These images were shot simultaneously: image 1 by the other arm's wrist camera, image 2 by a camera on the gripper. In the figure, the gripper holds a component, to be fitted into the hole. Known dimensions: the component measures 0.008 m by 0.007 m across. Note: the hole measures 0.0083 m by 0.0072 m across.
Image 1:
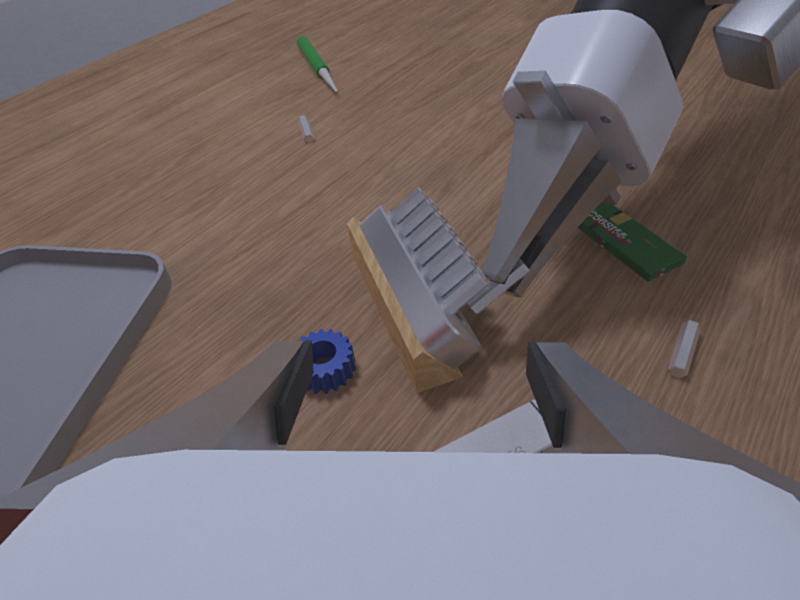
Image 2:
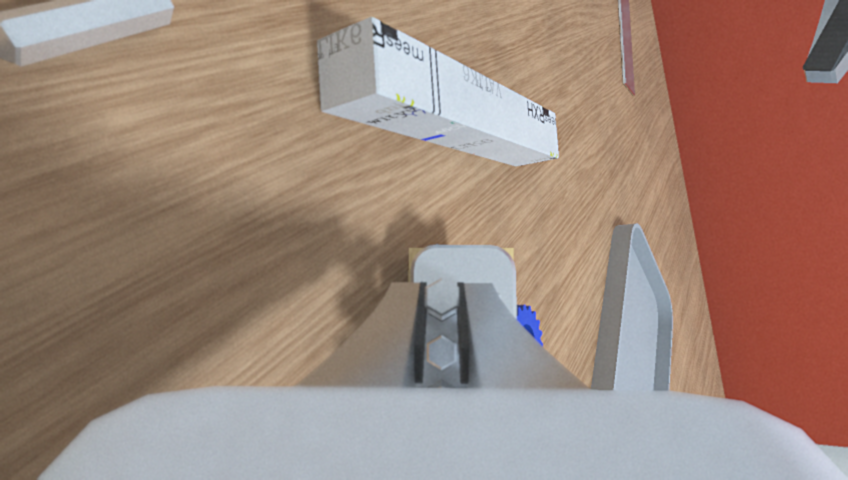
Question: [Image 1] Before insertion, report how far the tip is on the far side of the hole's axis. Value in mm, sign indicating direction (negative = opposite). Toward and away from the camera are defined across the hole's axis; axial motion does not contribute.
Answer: 0.0
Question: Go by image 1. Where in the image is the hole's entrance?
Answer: (460, 318)
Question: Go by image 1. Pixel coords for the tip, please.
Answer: (472, 308)
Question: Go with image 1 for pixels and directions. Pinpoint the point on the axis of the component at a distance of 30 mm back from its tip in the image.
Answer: (524, 264)
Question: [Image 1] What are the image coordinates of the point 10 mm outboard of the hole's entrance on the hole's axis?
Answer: (476, 304)
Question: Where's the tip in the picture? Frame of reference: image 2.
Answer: (441, 304)
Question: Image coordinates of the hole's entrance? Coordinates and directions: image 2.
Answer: (441, 306)
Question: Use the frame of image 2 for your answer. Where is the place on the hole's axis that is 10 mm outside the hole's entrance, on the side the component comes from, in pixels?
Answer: (441, 304)
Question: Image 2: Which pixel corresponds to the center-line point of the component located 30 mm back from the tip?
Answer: (441, 296)
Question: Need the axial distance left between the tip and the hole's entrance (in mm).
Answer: 7.1 mm
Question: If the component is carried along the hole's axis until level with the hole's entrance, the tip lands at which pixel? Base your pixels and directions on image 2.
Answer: (441, 306)
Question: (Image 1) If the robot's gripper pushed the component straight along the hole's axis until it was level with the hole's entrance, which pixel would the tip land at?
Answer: (460, 318)
